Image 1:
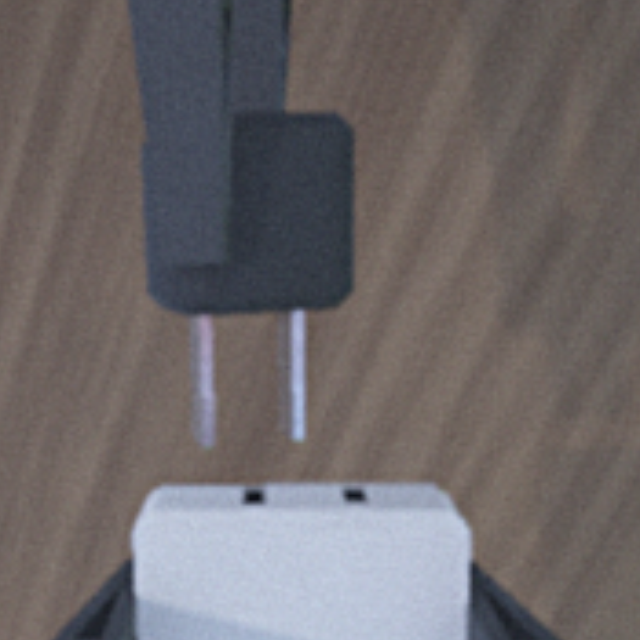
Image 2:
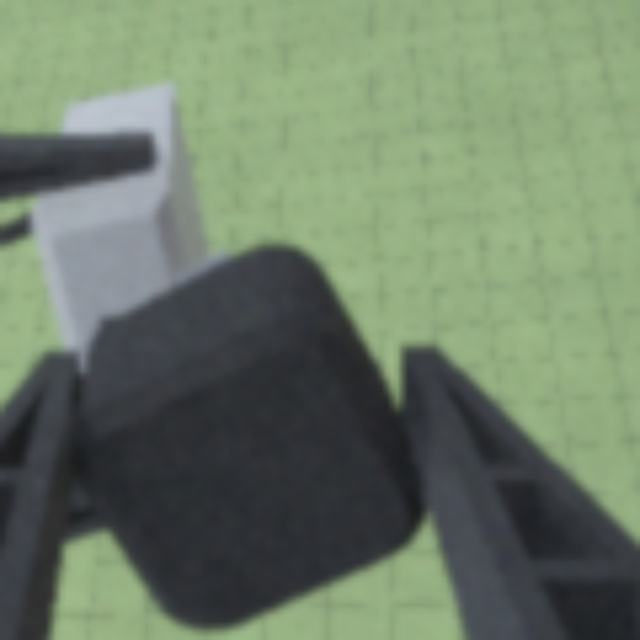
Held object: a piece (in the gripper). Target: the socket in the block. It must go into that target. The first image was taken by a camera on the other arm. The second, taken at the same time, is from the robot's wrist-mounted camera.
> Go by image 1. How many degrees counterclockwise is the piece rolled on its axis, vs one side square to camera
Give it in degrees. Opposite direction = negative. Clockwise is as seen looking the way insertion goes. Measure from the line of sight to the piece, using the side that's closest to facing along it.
16
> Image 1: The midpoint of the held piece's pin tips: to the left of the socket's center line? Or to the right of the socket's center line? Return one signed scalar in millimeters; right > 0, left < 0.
-7.3
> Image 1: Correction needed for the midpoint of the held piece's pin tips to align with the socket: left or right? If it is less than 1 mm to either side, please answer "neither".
Right
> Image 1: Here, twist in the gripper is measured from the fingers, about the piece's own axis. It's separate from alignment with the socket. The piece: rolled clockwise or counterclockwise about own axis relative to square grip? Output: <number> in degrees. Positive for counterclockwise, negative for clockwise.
28
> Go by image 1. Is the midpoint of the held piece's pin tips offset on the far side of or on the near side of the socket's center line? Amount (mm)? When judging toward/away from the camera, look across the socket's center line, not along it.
11.8 mm to the far side
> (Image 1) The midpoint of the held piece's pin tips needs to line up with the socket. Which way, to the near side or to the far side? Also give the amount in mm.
11.8 mm to the near side
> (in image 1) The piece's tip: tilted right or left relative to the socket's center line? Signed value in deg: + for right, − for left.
0
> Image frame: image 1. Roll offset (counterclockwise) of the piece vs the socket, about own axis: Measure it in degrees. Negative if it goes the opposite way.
17
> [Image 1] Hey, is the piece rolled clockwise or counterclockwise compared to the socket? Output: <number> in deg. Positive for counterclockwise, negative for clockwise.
17
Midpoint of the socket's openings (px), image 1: [303, 495]
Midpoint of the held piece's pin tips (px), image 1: [248, 440]
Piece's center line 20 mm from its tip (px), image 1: [245, 294]
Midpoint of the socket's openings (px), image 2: [144, 373]
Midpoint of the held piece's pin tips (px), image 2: [233, 312]
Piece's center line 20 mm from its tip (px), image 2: [239, 385]
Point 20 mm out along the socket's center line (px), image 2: [138, 451]
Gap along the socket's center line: 4.7 mm
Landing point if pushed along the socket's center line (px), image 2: [231, 297]
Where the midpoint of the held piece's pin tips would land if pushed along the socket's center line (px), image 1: [248, 473]
